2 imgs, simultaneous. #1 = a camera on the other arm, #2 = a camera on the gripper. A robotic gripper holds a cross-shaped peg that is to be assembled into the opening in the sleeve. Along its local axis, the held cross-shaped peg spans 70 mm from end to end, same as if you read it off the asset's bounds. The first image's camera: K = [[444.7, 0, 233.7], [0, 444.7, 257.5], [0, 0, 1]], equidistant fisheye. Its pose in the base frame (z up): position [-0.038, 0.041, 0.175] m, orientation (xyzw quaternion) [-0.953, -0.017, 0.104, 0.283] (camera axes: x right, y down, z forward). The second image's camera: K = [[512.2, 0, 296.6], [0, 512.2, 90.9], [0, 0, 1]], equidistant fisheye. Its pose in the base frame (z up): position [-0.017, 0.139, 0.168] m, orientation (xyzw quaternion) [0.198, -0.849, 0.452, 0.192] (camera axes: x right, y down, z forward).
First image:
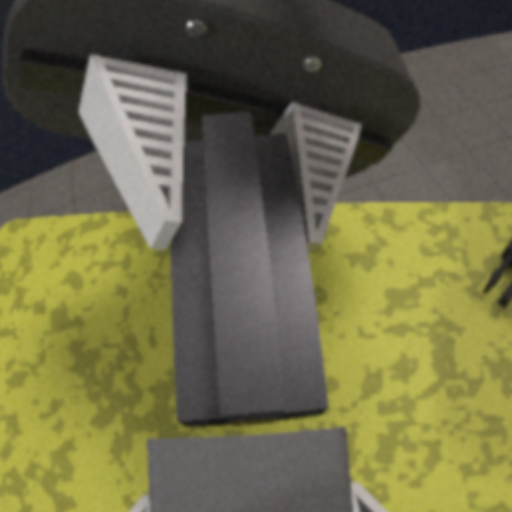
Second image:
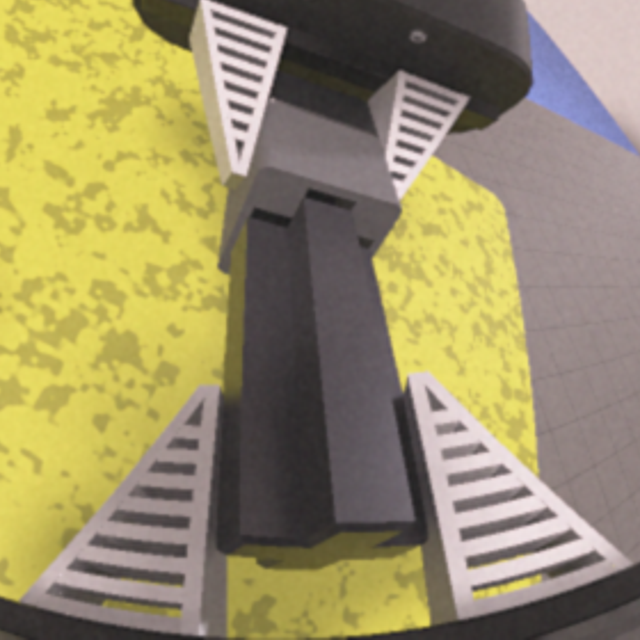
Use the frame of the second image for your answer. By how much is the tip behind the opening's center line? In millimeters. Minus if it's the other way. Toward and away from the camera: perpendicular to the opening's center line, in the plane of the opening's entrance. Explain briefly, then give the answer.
The second image: tip at (301, 248), opening at (306, 242)
The first image: tip at (253, 422), opening at (246, 436)
Let g be the gap along the axis, d the offset away from the second image's camera, and s the offset to the right in the second image
s ≈ -1.4 mm
In the second image it looks 1.4 mm out along the axis: 0.68 g + 0.73 d + 0.01 s = 1.4
In the first image it looks 2.8 mm out along the axis: 1.0 g - 0.01 d = 2.8
Solving: g = 2.8 mm, d = -0.7 mm
So: -0.7
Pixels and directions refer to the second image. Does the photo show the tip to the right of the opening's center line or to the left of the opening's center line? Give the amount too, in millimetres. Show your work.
Tip at (301, 248), opening at (306, 242)
Gap along the axis ≈ 2.8 mm
Pushed straight in, it lands at (300, 240)
Its miss has a component of 5.9 px to the left
Scale that way ≈ 4.2 px/mm
Offset = 5.9 / 4.2 = 1.4 mm
So: Left, 1.4 mm
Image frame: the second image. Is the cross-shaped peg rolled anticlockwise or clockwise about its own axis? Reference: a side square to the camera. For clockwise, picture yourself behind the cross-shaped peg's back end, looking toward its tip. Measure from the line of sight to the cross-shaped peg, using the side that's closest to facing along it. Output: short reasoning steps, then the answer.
Across its tip, its midline runs from (244, 233) to (354, 261)
Square to the camera, that would run from (241, 252) to (360, 242)
So it's rolled about 26° clockwise
So: Clockwise
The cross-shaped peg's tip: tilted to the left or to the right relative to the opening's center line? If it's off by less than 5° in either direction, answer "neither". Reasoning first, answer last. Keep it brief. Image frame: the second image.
Tip at (301, 248)
50 mm back along its center line: (317, 445)
If it were straight, that would be at (311, 445)
The difference has a component of 6.1 px to the right
At about 6.04 px/mm, that's 6.1 / 6.04 = 1.0 mm
Its back end leans asin(1.0 / 50) = 1° that way, so its tip points to the left
So: neither
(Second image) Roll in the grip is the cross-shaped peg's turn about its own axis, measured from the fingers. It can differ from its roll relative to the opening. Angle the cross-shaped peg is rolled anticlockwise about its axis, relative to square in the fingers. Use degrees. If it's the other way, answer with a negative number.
-25
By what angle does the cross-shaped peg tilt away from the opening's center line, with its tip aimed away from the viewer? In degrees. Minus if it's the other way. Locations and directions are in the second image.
0
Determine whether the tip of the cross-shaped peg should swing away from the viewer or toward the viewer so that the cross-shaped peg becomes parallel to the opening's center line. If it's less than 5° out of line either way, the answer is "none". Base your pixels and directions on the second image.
none
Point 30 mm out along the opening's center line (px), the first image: (238, 301)
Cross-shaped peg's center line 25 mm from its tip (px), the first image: (243, 310)
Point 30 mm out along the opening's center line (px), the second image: (313, 343)
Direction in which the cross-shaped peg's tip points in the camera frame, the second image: [-0.05, -0.44, 0.90]
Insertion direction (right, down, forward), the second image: [-0.03, -0.44, 0.90]
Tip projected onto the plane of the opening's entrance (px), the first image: (254, 435)
